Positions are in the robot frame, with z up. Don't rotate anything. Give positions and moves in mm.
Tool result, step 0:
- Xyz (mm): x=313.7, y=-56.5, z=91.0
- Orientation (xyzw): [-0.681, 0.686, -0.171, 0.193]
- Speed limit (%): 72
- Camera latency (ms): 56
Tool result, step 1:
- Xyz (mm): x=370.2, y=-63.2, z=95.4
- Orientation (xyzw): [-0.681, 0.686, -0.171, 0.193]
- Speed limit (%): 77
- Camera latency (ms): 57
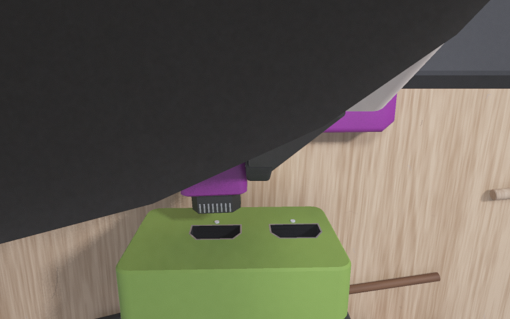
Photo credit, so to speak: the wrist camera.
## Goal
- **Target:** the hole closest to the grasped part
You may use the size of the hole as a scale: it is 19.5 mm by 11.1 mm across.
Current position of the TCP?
x=370.2, y=-63.2, z=95.4
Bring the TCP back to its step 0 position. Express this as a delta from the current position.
x=-56.5, y=6.7, z=-4.4
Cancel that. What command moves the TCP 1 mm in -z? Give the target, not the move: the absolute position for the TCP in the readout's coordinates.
x=370.2, y=-63.2, z=94.4
